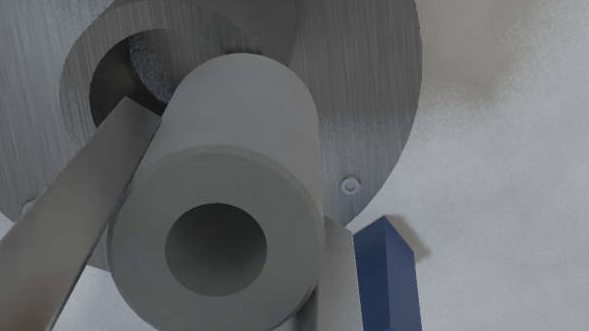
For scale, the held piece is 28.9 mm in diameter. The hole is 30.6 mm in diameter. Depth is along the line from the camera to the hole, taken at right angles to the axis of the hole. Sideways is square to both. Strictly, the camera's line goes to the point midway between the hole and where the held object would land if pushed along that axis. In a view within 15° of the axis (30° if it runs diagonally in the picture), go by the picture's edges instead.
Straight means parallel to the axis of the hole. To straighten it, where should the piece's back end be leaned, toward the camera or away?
It should be leaned away from the camera.
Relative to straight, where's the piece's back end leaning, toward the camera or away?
It's leaning toward the camera.
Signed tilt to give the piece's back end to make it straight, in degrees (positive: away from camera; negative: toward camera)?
+7°
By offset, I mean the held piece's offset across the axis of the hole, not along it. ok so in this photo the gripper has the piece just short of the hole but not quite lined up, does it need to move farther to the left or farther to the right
farther to the left
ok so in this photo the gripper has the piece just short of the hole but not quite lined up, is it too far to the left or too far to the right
too far to the right
